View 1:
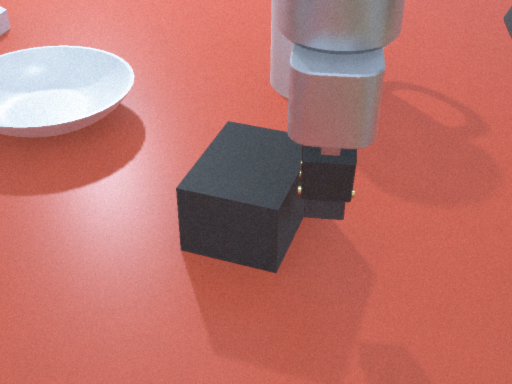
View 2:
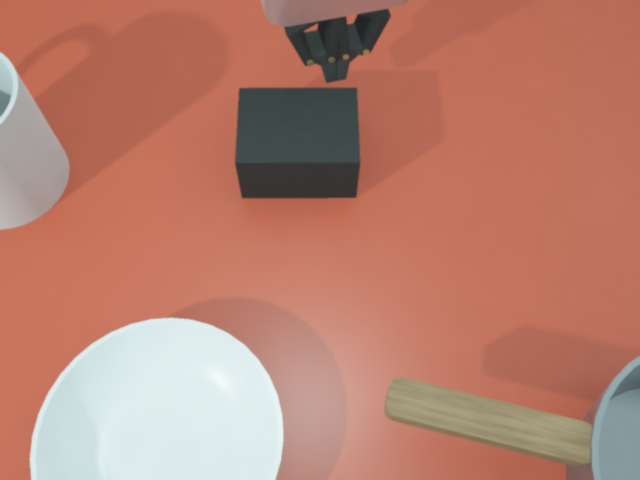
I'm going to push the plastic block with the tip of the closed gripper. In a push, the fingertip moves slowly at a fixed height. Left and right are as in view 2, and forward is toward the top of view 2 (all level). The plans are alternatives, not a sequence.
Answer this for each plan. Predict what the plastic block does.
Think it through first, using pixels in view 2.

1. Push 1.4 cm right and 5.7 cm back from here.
Center of mass: (298, 143)
Path: (332, 69) to (353, 133)
Looking along the push, its line passes 3.7 cm left of the center of mass.
Pushing on the left turns it clockwise.
Answer: It slides, and turns clockwise by about 45° (seen from above).

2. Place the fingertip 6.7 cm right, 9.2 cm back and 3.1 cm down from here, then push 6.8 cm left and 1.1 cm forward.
Center of mass: (298, 143)
Path: (424, 198) to (330, 185)
Looking along the push, its line passes 2.3 cm left of the center of mass.
Pushing on the left turns it clockwise.
Answer: It slides, and turns clockwise by about 30° (seen from above).

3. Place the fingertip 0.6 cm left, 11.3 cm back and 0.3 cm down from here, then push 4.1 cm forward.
Center of mass: (298, 143)
Path: (325, 204) to (324, 153)
Looking along the push, its line passes 1.8 cm right of the center of mass.
Pushing on the right turns it counterclockwise.
Answer: It slides, and turns counterclockwise by about 20° (seen from above).

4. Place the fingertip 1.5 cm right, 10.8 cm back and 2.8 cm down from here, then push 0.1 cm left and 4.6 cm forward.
Center of mass: (298, 143)
Path: (354, 215) to (352, 160)
Looking along the push, its line passes 3.9 cm right of the center of mass.
Pushing on the right turns it counterclockwise.
Answer: It slides, and turns counterclockwise by about 30° (seen from above).

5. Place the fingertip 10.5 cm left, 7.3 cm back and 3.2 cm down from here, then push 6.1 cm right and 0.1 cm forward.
Center of mass: (298, 143)
Path: (189, 175) to (271, 175)
Looking along the push, its line passes 1.8 cm right of the center of mass.
Pushing on the right turns it counterclockwise.
Answer: It slides, and turns counterclockwise by about 20° (seen from above).

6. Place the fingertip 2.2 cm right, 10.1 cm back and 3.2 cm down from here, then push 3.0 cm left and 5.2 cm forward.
Center of mass: (298, 143)
Path: (363, 209) to (321, 149)
Looking along the push, its line passes 1.7 cm right of the center of mass.
Pushing on the right turns it counterclockwise.
Answer: It slides, and turns counterclockwise by about 25° (seen from above).
